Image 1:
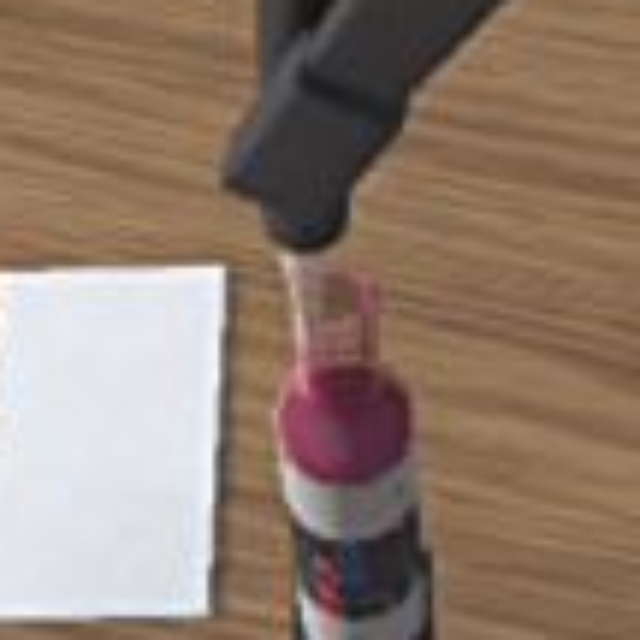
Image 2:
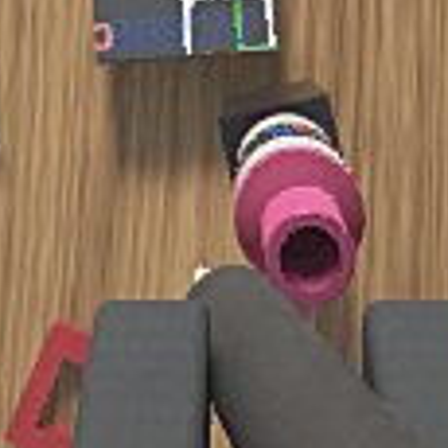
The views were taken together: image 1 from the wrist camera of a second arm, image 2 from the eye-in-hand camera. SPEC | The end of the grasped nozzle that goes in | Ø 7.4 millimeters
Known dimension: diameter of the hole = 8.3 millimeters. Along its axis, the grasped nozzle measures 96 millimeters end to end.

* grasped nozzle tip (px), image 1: (308, 343)
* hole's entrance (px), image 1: (334, 296)
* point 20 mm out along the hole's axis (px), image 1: (326, 218)
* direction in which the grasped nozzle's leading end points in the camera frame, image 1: [-0.02, 0.78, 0.63]
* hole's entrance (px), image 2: (310, 258)
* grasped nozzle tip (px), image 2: (201, 274)
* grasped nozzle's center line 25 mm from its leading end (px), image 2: (234, 323)
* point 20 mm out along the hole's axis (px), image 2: (319, 292)
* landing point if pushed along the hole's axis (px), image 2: (204, 257)
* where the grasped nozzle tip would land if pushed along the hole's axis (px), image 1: (312, 381)
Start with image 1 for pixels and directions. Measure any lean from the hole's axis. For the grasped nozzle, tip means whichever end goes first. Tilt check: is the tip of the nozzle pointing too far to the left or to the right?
left
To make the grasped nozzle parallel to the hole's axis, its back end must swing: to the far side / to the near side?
near side
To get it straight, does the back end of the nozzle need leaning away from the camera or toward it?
Toward the camera
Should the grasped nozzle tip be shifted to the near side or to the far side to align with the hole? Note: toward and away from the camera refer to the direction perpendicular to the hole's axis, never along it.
far side
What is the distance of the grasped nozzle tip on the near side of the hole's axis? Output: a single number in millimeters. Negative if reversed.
+13.4
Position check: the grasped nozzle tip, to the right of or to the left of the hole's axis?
left
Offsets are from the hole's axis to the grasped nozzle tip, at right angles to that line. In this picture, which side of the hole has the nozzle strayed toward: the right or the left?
It has strayed toward the left.
